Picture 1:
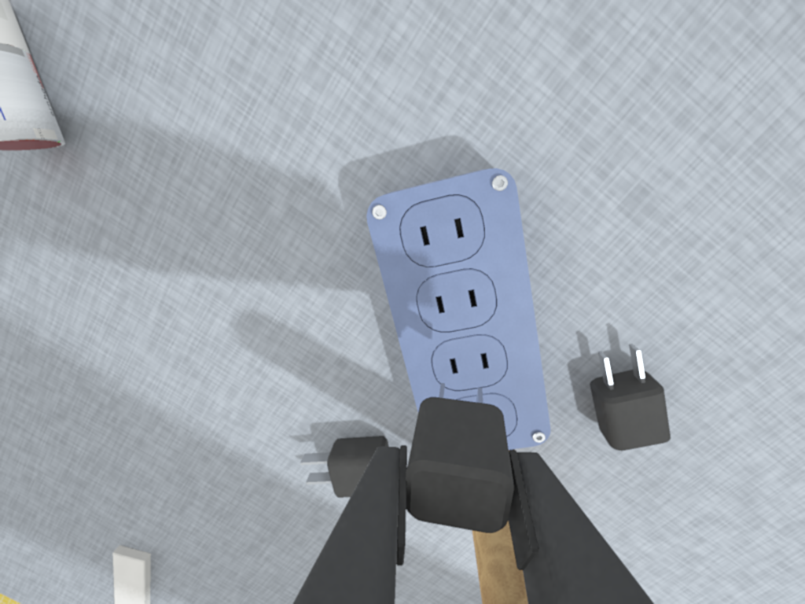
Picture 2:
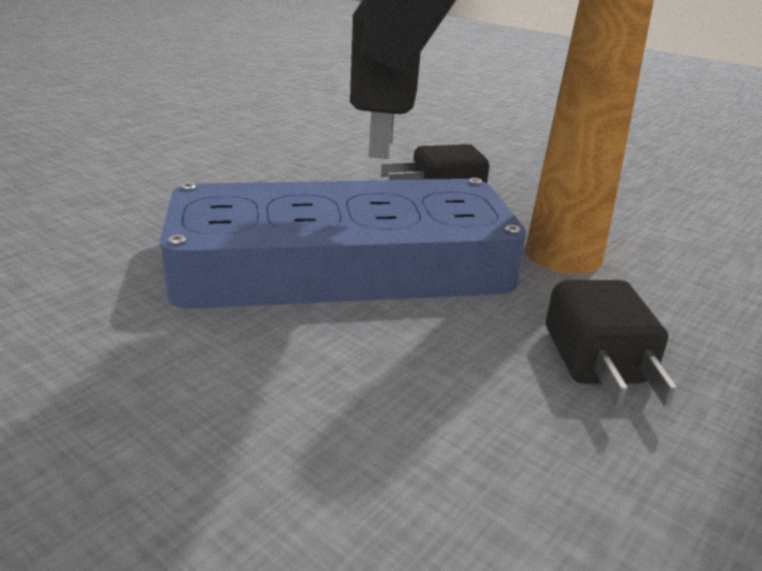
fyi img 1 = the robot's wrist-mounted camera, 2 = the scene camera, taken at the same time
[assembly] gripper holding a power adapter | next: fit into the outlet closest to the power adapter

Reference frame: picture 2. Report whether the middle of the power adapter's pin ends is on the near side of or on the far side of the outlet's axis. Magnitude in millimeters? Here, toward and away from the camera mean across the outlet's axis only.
Near side, 4.9 mm
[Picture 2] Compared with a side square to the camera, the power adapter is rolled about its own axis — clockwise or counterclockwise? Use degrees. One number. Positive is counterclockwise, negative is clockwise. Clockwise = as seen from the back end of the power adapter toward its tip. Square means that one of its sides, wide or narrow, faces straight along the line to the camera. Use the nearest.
-5
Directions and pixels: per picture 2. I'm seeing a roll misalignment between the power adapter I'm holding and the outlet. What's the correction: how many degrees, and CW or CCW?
16° CCW
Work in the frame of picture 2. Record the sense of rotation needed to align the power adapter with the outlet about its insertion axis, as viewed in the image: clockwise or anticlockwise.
anticlockwise
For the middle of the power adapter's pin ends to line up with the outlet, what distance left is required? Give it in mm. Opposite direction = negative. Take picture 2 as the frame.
-1.8
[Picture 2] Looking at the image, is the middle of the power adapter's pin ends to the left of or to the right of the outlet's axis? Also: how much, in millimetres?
Left, 1.8 mm
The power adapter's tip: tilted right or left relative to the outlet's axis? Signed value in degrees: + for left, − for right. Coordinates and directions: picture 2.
1
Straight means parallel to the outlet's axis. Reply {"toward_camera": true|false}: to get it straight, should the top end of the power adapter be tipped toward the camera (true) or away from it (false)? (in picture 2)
{"toward_camera": false}
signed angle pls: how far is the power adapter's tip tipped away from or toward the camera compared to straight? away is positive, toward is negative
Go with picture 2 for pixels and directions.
+5°
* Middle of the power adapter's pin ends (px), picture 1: (460, 392)
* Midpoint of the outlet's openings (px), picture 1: (469, 363)
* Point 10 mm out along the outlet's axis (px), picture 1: (471, 376)
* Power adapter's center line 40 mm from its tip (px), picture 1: (457, 487)
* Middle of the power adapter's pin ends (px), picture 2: (380, 149)
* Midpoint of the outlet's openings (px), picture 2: (383, 210)
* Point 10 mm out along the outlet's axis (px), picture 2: (384, 183)
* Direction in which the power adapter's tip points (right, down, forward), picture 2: [-0.06, 0.82, 0.57]
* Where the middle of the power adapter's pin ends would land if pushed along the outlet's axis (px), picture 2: (377, 215)
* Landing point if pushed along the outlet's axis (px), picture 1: (457, 359)
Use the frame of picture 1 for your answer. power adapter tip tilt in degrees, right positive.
5
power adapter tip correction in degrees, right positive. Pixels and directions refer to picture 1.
-5
